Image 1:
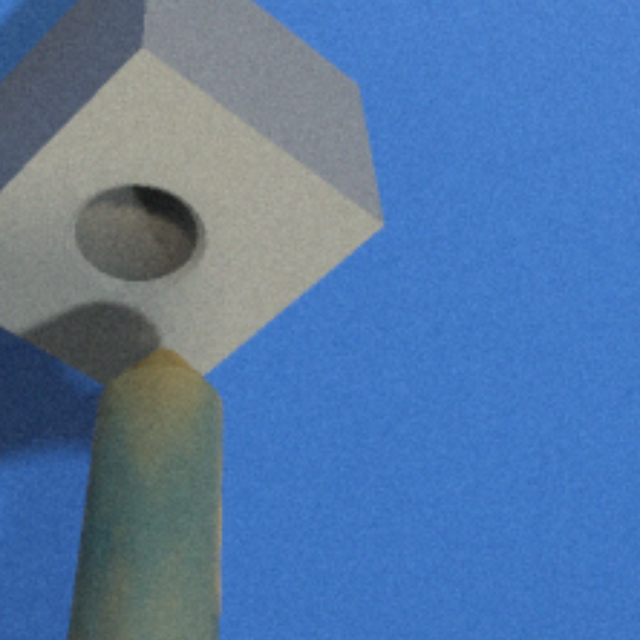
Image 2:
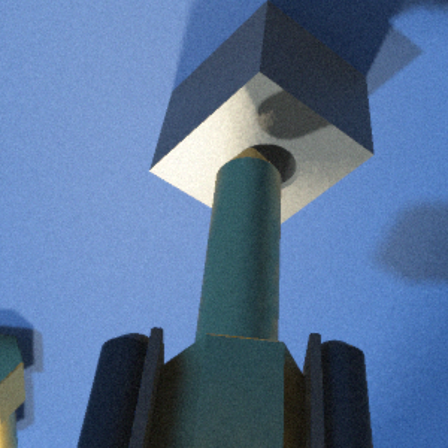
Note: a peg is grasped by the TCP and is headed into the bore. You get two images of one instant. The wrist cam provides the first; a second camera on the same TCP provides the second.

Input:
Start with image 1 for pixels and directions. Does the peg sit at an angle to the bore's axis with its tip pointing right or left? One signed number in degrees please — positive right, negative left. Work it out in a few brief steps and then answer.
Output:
Tip at [164, 358]
30 mm back along its center line: [147, 590]
If it were straight, that would be at [156, 590]
The difference has a component of 9.5 px left
At about 11.17 px/mm, that's 9.5 / 11.17 = 0.9 mm
Its tail end leans asin(0.9 / 30) = 2° that way, so its tip points right
Answer: 2
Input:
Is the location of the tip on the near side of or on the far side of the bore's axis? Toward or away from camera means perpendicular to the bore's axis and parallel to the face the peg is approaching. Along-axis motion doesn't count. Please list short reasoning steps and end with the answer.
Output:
Image 1: tip at [164, 358], bore at [136, 240]
Image 2: tip at [250, 153], bore at [267, 168]
Let g be the gap along the axis, d the offset away from image 1's camera, and s the offset to the right in image 1
s ≈ 3.7 mm
In image 1 it looks 12.7 mm out along the axis: 0.63 g + 0.78 d - 0.02 s = 12.7
In image 2 it looks -2.8 mm out along the axis: 0.7 g - 0.71 d = -2.8
Solving: g = 6.9 mm, d = 10.8 mm
Answer: Far side
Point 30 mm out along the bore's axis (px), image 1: [122, 449]
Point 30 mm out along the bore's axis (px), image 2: [257, 279]
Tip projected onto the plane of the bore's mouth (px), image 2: [253, 131]
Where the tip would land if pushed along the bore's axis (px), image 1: [166, 315]
